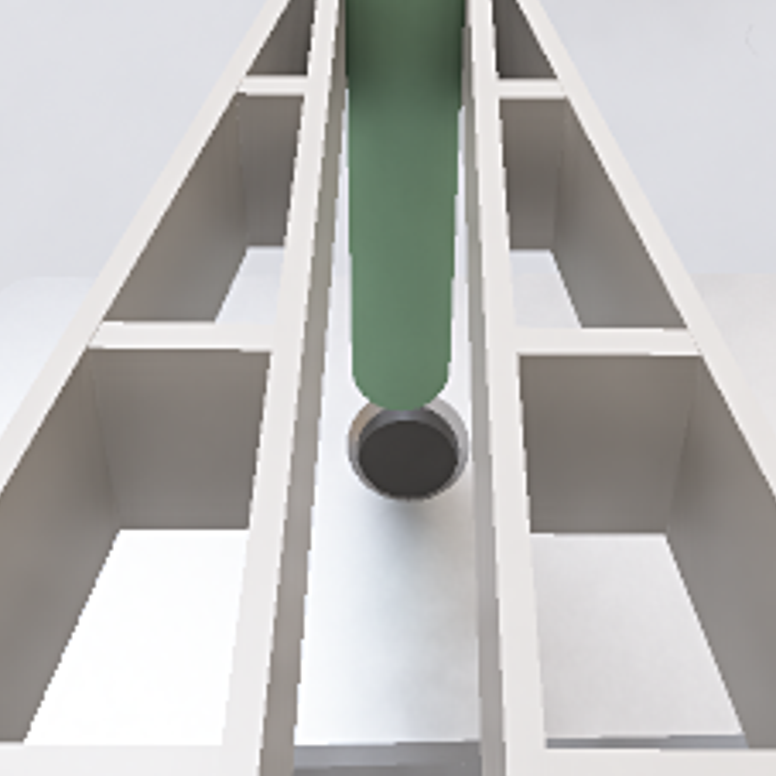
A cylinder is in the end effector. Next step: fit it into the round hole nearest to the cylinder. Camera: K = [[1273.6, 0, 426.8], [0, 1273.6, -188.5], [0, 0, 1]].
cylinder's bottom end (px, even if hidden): (401, 371)
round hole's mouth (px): (408, 443)
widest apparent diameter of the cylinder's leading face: 82 px
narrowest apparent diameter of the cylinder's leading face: 72 px
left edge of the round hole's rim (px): (356, 441)
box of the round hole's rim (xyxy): [357, 398, 459, 491]
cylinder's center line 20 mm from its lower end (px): (402, 239)
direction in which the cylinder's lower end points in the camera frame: [-0.02, 0.86, 0.50]
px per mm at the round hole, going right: 9.1
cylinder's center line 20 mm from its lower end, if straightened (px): (406, 233)
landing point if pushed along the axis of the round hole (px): (398, 444)
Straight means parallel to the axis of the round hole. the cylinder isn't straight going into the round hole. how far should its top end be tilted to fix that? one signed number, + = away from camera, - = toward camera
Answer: +2°
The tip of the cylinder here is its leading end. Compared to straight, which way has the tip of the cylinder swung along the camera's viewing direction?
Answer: Away from the camera
